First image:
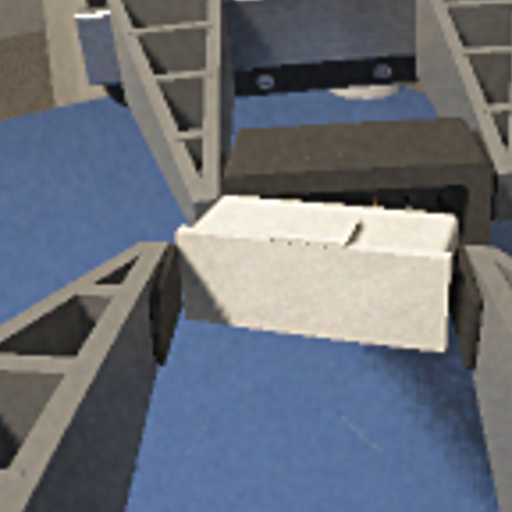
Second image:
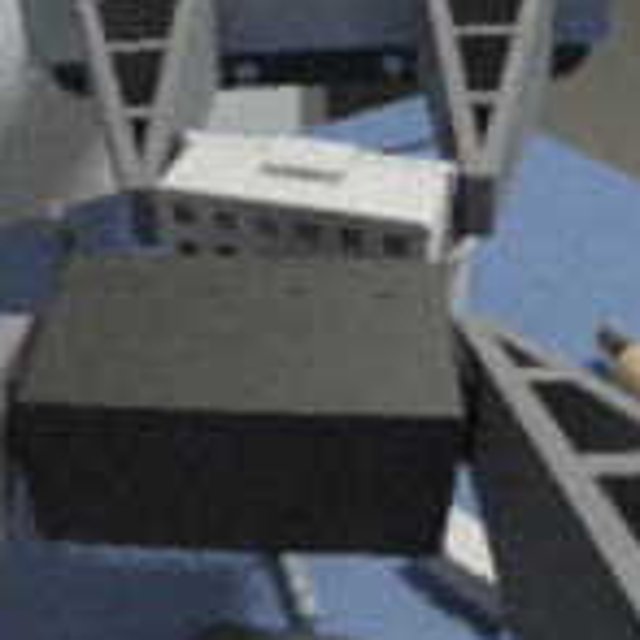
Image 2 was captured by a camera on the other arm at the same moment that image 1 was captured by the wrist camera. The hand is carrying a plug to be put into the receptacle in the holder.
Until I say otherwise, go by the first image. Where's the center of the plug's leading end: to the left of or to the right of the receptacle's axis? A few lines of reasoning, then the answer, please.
Leading end at x=336, y=245, receptacle at x=359, y=229
Gap along the axis ≈ 13.8 mm
Pushed straight in, it lands at x=334, y=212
Its miss has a component of 23.2 px to the left
Scale that way ≈ 5.67 px/mm
Offset = 23.2 / 5.67 = 4.1 mm
Final answer: Left
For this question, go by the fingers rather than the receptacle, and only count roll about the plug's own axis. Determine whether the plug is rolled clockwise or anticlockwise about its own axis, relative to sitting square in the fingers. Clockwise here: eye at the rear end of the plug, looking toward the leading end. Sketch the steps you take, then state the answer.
Across its leading end, its midline runs from x=223, y=234 to x=456, y=257
Square in the fingers, that would run from x=223, y=230 to x=456, y=261
So it's rolled about 2° anticlockwise
Final answer: Anticlockwise
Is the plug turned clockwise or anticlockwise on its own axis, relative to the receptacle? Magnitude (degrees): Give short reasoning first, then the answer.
Across its leading end, its midline runs from x=223, y=234 to x=456, y=257
Matched to the receptacle, that would run from x=223, y=238 to x=456, y=253
So it's rolled about 2° clockwise
Final answer: 2 degrees clockwise
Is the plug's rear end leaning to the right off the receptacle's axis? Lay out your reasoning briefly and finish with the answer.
Leading end at x=336, y=245
10 mm back along its center line: x=319, y=273
If it were straight, that would be at x=337, y=273
The difference has a component of 17.9 px to the left
At about 6.66 px/mm, that's 17.9 / 6.66 = 2.7 mm
Its rear end leans asin(2.7 / 10) = 16° that way, so its leading end points to the right
Final answer: No
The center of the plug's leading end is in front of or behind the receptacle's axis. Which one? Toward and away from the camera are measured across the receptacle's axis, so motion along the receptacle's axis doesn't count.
In front
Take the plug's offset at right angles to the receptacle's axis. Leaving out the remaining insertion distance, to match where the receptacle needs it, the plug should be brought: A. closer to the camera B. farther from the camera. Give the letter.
B
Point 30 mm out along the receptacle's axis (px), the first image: x=367, y=313
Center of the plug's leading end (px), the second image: x=287, y=247
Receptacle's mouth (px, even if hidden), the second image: x=251, y=328
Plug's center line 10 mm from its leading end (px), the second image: x=308, y=211
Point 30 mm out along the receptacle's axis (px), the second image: x=263, y=207
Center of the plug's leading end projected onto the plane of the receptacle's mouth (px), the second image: x=284, y=308
